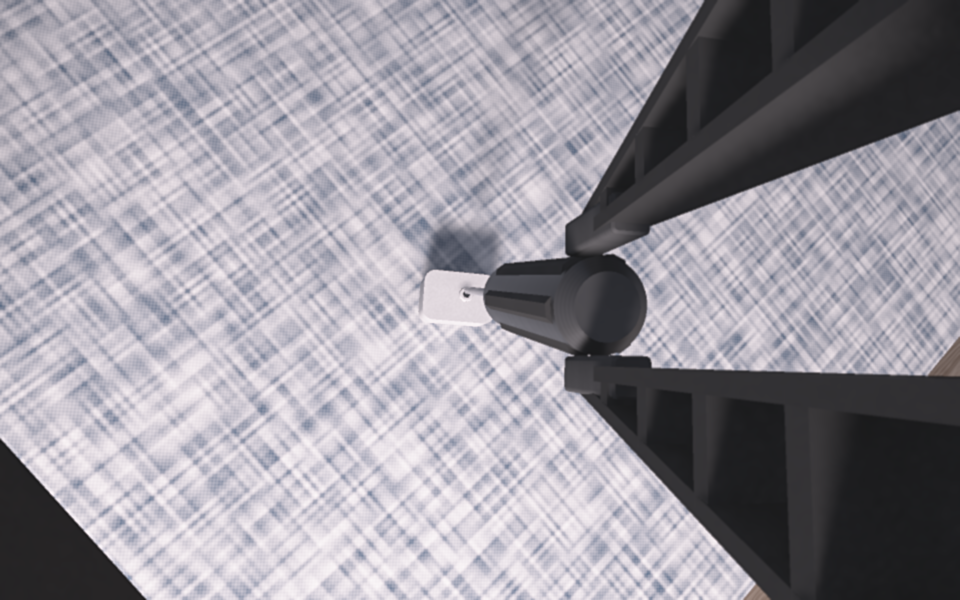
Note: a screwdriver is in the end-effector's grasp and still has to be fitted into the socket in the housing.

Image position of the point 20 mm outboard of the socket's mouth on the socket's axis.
(475, 287)

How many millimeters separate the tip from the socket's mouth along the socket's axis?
Hard to tell from nearly end-on: probably 0 to 27 mm. A look from the side would settle it.

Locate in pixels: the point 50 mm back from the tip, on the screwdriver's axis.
(494, 293)

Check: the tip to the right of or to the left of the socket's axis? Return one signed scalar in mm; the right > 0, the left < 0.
-2

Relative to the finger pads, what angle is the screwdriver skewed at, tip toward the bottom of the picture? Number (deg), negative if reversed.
-8

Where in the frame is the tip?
(467, 290)

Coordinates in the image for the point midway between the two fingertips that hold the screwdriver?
(580, 306)

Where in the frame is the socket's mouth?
(466, 294)

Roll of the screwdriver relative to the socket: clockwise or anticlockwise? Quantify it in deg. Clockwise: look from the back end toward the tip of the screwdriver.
Hard to tell from this view: probably between 2° clockwise and 32° anticlockwise. A closer look or another angle would help.

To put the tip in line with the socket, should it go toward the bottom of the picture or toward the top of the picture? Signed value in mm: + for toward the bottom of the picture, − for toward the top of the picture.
0

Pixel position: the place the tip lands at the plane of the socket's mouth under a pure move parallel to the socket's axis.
(462, 293)

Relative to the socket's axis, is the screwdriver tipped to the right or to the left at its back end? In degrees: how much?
0°

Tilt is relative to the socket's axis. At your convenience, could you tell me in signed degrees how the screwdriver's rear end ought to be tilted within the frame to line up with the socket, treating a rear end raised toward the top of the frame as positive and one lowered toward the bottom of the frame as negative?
+9°

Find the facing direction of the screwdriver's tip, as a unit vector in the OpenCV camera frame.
[-0.21, -0.04, 0.98]
